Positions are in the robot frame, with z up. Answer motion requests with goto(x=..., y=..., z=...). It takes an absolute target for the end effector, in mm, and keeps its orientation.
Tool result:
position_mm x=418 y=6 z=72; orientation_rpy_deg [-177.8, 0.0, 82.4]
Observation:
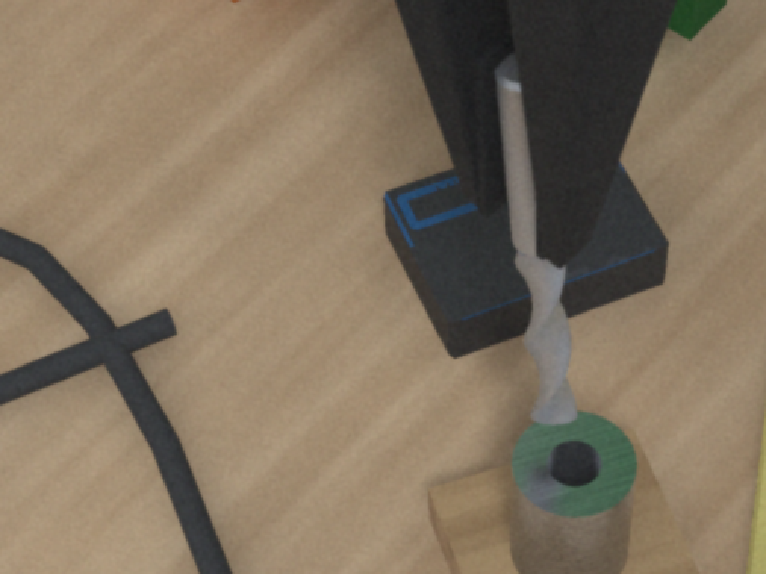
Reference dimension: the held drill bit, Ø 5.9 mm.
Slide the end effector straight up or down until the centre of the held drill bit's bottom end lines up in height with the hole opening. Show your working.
Now at x=418 y=6 z=72
Move by x=0 y=0 z=-7
x: 418 + 0 = 418
y: 6 + 0 = 6
z: 72 - 7 = 65
So: goto(x=418, y=6, z=65)
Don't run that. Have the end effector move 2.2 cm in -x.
goto(x=396, y=6, z=72)
